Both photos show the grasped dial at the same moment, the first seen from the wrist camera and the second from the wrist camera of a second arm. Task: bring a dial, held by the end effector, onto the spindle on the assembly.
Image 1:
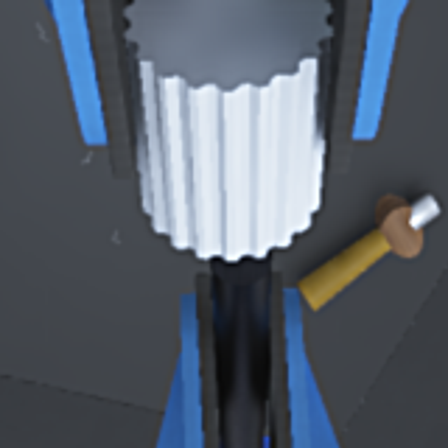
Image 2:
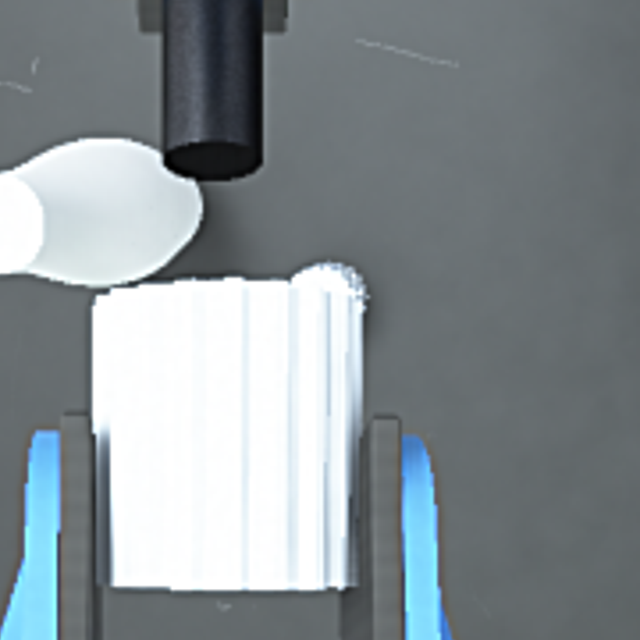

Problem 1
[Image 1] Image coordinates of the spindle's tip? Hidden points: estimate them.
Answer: (241, 258)

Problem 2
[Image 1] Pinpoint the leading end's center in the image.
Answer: (230, 191)

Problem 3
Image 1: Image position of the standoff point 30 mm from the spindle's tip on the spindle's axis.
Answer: (240, 54)

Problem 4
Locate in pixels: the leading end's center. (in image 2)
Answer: (227, 306)

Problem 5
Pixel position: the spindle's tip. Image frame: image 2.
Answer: (212, 161)

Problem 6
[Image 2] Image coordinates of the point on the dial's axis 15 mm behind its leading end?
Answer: (226, 510)

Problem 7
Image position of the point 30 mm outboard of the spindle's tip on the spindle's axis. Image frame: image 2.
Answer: (212, 566)

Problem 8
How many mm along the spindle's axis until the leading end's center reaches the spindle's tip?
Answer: 11 mm

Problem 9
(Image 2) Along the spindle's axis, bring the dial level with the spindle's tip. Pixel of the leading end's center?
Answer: (227, 166)

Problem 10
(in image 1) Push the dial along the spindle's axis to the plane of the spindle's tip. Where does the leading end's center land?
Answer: (231, 252)

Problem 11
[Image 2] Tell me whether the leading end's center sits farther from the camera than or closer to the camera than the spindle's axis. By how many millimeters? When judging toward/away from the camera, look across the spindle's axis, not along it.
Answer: 1 mm farther

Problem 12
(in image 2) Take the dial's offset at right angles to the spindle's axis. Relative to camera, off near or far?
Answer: Far

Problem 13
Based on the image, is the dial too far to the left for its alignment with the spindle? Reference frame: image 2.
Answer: No

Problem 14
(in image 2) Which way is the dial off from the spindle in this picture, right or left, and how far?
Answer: Right, 1 mm

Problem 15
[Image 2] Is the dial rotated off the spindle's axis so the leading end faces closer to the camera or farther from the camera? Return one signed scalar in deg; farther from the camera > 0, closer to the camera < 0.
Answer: -7

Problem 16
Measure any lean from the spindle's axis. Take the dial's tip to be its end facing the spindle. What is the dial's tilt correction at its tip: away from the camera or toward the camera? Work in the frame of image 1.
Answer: The tip needs 7° away from the camera.

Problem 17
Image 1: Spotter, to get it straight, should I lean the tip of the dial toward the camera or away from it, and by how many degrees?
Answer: Away from the camera, 7°
